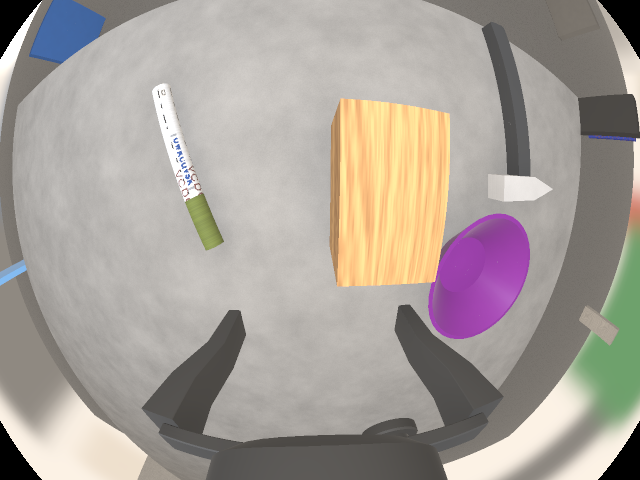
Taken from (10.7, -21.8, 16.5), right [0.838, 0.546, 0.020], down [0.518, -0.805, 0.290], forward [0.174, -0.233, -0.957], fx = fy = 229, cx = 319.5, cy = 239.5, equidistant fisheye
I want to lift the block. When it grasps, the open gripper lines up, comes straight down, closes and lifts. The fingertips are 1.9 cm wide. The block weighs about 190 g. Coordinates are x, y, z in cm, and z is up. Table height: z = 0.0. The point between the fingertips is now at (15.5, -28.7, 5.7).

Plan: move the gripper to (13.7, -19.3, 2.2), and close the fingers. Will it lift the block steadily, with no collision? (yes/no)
yes

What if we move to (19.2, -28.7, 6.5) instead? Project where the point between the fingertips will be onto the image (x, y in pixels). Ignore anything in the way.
(370, 355)

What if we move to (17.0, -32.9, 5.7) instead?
(305, 371)

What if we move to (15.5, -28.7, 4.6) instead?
(319, 313)

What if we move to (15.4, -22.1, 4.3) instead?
(382, 225)
